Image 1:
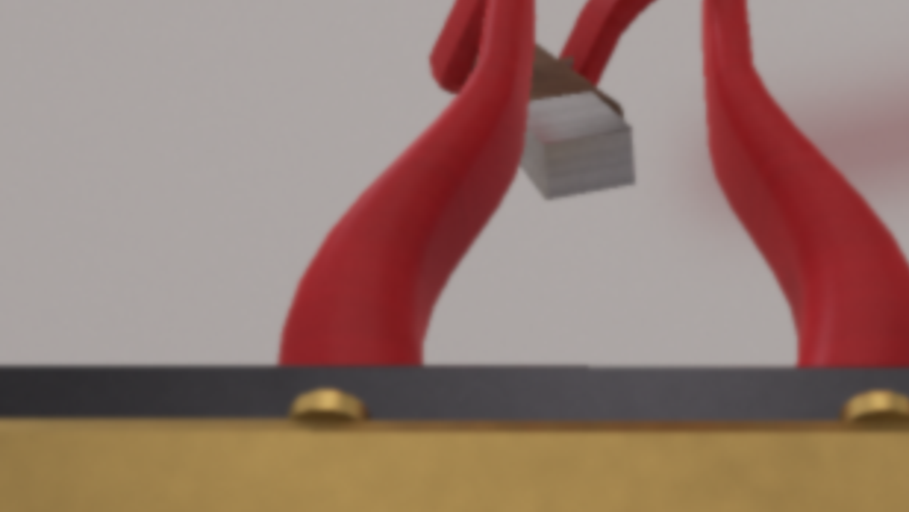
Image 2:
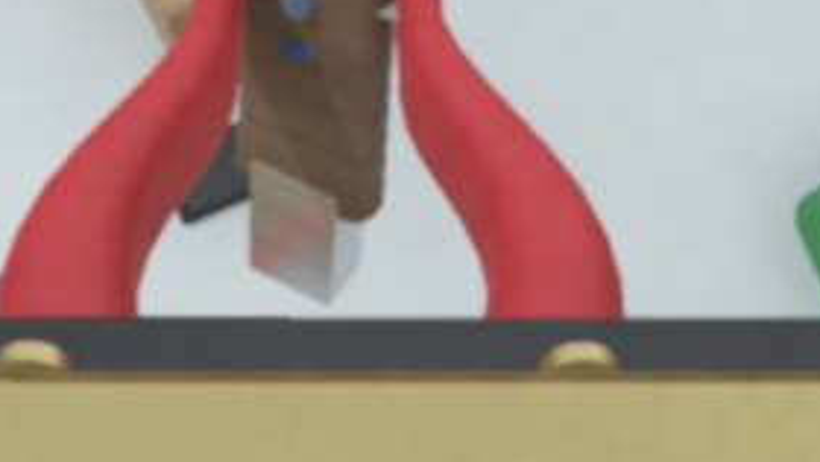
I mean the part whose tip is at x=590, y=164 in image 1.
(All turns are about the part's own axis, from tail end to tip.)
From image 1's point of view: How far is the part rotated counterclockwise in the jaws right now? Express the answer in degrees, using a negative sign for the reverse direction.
30
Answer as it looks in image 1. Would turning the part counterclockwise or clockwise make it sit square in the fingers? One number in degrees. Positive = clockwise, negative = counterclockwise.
30
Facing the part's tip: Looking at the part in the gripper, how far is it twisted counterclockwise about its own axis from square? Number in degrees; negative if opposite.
30
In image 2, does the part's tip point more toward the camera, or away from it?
away
